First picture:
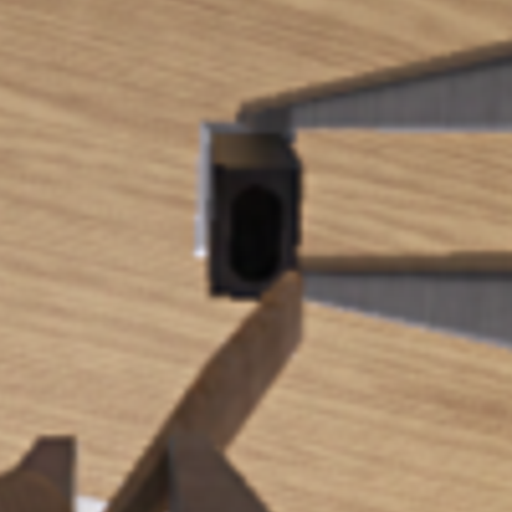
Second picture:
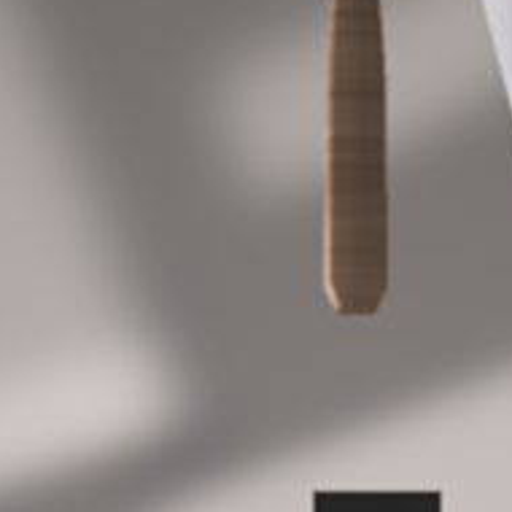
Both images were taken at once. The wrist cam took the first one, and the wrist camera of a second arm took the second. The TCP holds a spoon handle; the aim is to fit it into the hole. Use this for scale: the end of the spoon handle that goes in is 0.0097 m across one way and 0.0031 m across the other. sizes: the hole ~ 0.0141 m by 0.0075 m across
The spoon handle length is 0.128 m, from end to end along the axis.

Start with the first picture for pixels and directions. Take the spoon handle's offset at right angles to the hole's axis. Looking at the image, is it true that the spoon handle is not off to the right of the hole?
No
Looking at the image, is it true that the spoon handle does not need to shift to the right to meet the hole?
Yes
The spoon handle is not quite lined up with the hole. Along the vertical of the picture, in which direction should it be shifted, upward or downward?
Upward
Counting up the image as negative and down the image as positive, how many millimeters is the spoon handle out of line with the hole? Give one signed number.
+3.3 mm
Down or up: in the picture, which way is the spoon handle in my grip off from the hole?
down
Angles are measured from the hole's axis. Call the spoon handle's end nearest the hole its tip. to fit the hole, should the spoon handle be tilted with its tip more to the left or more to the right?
left
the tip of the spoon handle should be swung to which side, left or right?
left
